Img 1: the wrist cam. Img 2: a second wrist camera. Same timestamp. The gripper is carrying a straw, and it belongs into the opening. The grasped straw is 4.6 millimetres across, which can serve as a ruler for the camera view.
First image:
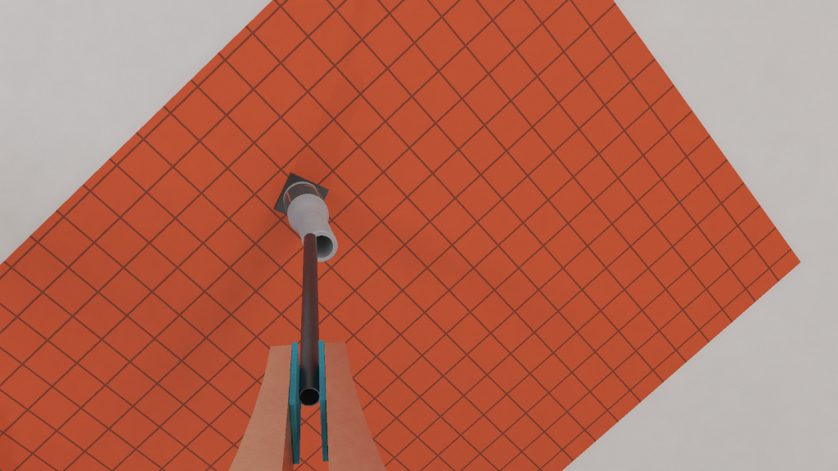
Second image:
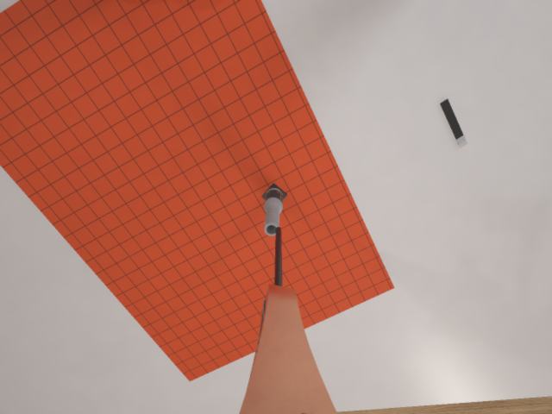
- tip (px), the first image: [310, 239]
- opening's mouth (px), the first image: [321, 246]
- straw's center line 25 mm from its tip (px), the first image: [310, 264]
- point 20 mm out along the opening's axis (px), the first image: [329, 265]
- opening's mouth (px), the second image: [271, 229]
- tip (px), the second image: [278, 229]
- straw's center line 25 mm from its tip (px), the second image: [278, 243]
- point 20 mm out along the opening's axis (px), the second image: [270, 242]
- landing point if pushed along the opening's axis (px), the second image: [278, 226]
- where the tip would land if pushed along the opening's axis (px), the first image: [308, 235]

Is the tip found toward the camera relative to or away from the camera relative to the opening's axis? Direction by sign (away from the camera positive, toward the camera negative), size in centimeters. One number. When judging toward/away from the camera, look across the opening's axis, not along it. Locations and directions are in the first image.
-0.6

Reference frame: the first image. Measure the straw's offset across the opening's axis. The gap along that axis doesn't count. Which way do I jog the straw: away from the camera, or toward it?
away

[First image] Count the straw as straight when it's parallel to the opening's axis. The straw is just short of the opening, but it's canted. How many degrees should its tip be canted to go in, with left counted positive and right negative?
+6°
